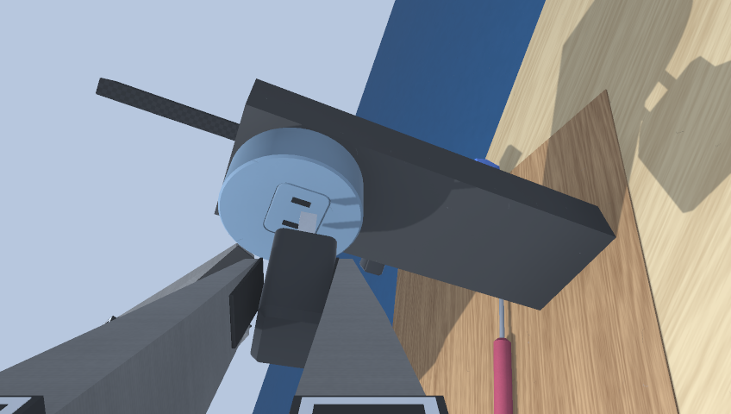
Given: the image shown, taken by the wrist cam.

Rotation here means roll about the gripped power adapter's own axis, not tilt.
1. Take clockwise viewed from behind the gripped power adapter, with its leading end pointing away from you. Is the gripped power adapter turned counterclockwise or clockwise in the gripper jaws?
Clockwise
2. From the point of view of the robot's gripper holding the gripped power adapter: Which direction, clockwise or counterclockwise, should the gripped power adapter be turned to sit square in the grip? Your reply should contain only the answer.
Counterclockwise
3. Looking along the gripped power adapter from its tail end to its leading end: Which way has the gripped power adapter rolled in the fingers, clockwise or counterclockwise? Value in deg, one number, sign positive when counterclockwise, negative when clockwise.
-15
